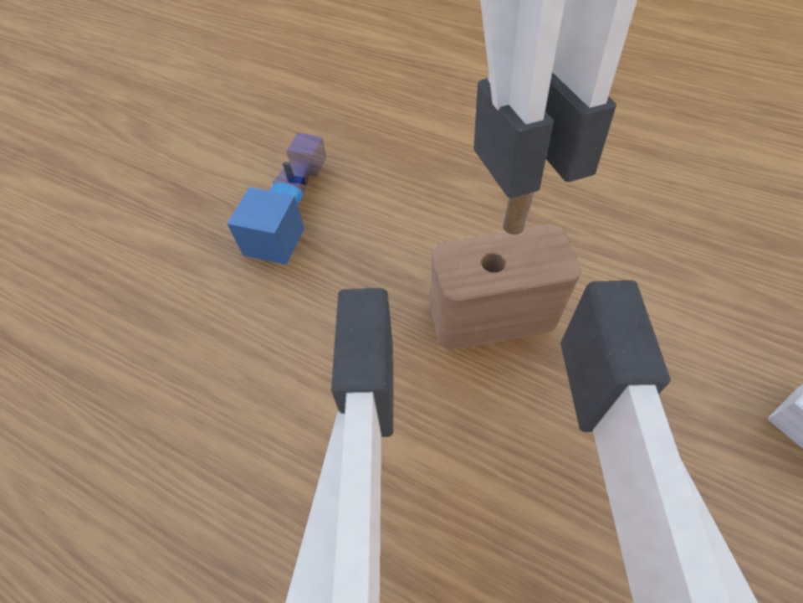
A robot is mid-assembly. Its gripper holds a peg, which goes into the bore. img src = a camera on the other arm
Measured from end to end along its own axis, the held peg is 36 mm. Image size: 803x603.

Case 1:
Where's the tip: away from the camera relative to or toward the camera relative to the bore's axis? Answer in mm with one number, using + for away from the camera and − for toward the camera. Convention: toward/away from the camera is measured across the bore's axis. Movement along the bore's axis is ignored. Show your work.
Tip at (513, 228), bore at (493, 262)
Gap along the axis ≈ 11.9 mm
Pushed straight in, it lands at (507, 251)
Its miss has a component of 13.6 px away from the camera
Scale that way ≈ 2.35 px/mm
Offset = 13.6 / 2.35 = 5.8 mm
Final answer: +5.8

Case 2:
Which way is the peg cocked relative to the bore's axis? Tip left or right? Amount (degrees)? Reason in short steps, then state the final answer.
Tip at (513, 228)
10 mm back along its center line: (518, 207)
If it were straight, that would be at (518, 206)
The difference has a component of 0.4 px right
At about 3.37 px/mm, that's 0.4 / 3.37 = 0.1 mm
Its rear end leans asin(0.1 / 10) = 1° that way, so its tip points left
Final answer: Left, 1 degree

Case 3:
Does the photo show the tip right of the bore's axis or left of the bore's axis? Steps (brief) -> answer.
Tip at (513, 228), bore at (493, 262)
Gap along the axis ≈ 11.9 mm
Pushed straight in, it lands at (507, 251)
Its miss has a component of 11.8 px right
Scale that way ≈ 3.01 px/mm
Offset = 11.8 / 3.01 = 3.9 mm
Final answer: Right

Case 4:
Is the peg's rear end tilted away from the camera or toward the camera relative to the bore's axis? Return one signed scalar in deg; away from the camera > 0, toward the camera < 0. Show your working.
If it were straight, the peg would be seen about 42° from end-on
It's seen about 40° from end-on
Its rear end leans 42 - 40 = 2° toward the camera, so its tip points away from the camera
Final answer: -2

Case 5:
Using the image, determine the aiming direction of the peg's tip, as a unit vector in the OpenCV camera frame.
[0.03, 0.51, 0.86]

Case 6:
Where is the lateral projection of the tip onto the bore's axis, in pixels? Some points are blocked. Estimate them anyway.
(497, 239)
